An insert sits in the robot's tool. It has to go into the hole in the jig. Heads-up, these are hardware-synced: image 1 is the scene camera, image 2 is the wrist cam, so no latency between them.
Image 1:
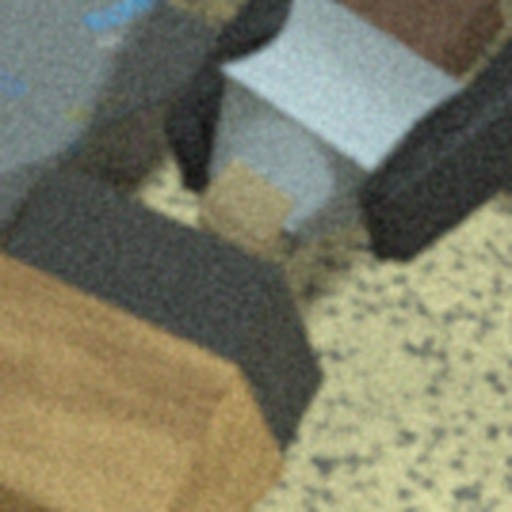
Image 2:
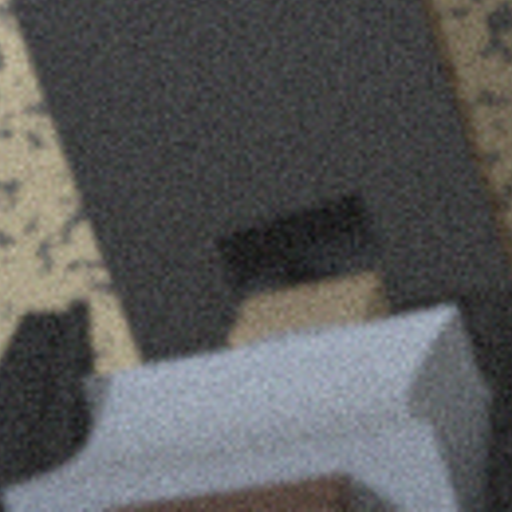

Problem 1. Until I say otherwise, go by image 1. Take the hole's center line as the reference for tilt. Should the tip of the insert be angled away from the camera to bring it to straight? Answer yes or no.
no
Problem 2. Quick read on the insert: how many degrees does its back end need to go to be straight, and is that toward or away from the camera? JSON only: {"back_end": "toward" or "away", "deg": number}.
{"back_end": "away", "deg": 3}
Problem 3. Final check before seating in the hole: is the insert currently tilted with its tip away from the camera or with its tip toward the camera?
It is tilted with its tip 3° away from the camera.
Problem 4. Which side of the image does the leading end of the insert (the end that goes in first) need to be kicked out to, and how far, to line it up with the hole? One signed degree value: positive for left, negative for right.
-11°
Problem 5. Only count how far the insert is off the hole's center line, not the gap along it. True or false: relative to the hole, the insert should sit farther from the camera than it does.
False
